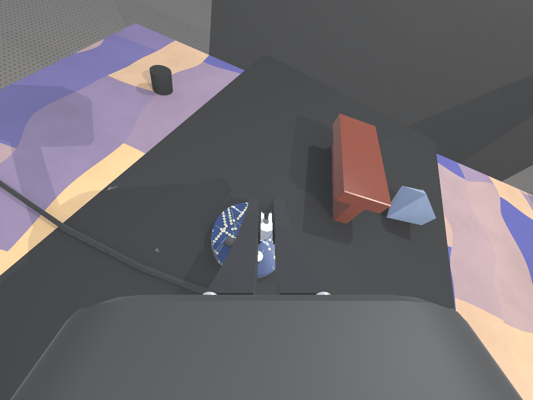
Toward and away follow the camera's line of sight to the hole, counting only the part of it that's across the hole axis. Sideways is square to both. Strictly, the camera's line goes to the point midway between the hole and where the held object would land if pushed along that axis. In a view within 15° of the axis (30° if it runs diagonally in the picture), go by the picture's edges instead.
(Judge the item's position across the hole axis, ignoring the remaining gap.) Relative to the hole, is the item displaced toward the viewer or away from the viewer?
Away from the viewer

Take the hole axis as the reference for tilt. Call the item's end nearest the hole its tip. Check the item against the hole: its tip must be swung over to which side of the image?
Left

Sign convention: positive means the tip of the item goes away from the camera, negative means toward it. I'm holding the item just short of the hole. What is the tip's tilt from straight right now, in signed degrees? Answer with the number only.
19.1

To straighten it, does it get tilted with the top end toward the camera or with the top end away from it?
Top away

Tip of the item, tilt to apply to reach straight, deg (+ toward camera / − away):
19.1°
